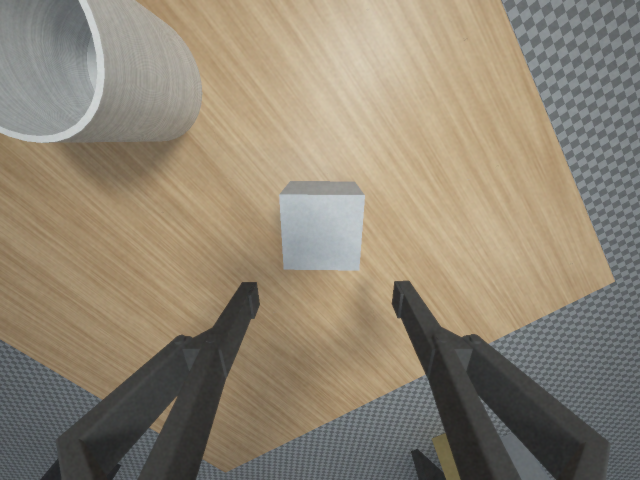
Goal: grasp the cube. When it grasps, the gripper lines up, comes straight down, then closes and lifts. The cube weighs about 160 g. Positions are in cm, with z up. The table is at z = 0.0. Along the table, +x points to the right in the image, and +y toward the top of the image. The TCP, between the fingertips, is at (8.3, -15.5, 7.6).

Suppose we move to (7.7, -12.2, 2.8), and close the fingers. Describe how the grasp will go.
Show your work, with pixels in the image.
Open fingertips: (261, 224) and (373, 223)
Their height above the table: 2.8 cm
Way in: clear.
The fingers overlap it by 2.9 cm from their tips.
Width at the pads: 5.5 cm
Once gripped, the pads press on it head-on.
Weight: about 160 g
Center of mass: (321, 222), 0.2 cm horizontally from the middle of where it's gripped
The pads can hold that.
Answer: It's held firmly, and lifts cleanly.
